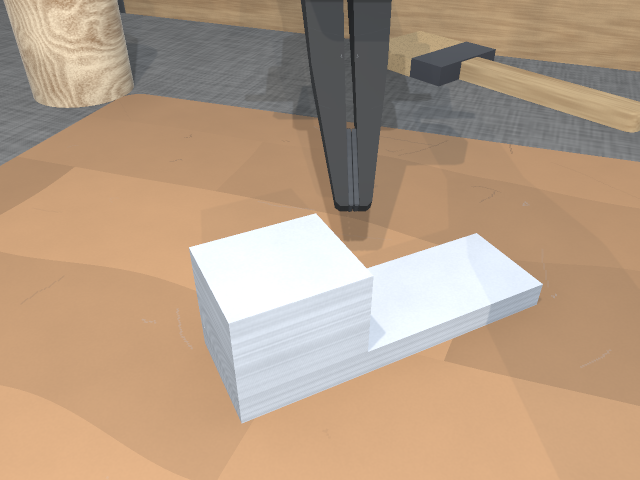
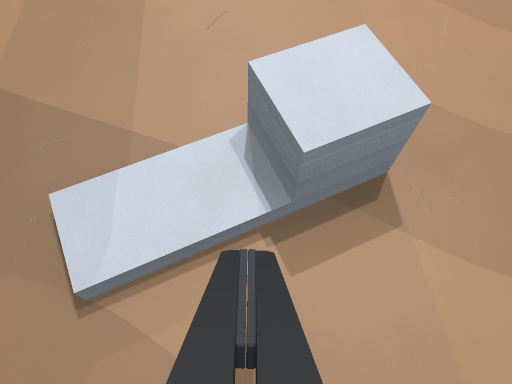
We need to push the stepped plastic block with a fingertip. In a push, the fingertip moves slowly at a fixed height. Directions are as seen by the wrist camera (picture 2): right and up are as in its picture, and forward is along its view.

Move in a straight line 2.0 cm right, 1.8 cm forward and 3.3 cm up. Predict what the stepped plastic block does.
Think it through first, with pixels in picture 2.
The push goes from (247, 259) to (315, 139).
In picture 2, it goes mostly up.
The center of mass is at (279, 147). Projected to the push's height, it's at (282, 129).
The push's line passes right of the center of mass.
Pushing up, right of the center of mass, turns it counterclockwise.
Answer: It slides, and turns counterclockwise by about 15° (seen from above).
